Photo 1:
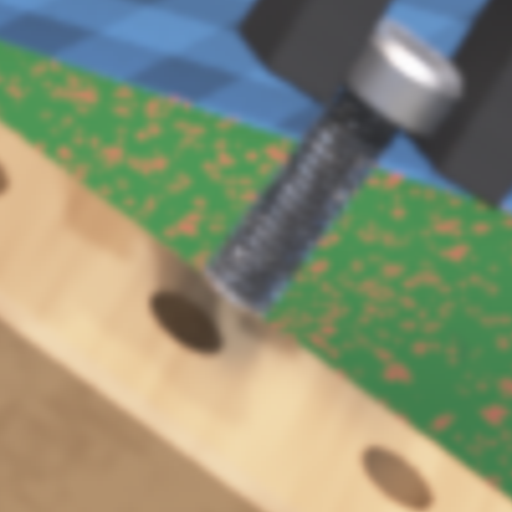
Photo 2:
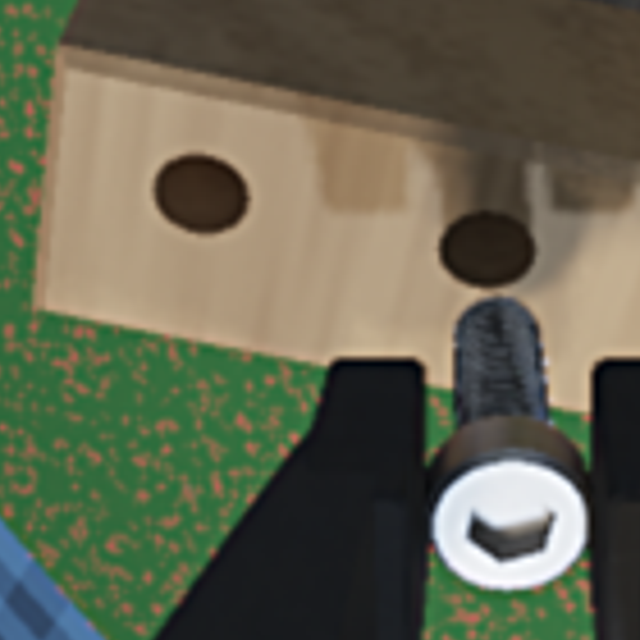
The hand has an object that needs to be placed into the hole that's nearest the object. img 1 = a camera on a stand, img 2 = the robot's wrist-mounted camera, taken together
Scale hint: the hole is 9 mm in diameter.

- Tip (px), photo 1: (234, 292)
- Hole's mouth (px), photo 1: (186, 322)
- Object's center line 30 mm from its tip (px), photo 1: (414, 50)
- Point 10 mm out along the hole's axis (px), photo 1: (241, 252)
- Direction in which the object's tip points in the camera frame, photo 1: [-0.60, 0.74, 0.31]
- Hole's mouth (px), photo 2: (487, 251)
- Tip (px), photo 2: (496, 333)
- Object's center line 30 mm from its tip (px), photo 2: (510, 525)
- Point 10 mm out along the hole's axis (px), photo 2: (485, 321)
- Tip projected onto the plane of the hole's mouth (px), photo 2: (497, 279)
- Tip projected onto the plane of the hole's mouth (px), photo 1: (192, 345)
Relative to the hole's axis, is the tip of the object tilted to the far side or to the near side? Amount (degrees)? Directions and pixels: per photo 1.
Near side, 13°
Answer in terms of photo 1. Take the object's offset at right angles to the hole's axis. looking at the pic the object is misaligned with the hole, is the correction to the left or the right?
to the left
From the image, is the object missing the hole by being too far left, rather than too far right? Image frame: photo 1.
No
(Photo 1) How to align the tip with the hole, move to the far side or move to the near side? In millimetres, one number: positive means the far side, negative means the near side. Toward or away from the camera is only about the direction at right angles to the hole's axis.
2.9
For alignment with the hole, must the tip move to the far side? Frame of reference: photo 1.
Yes
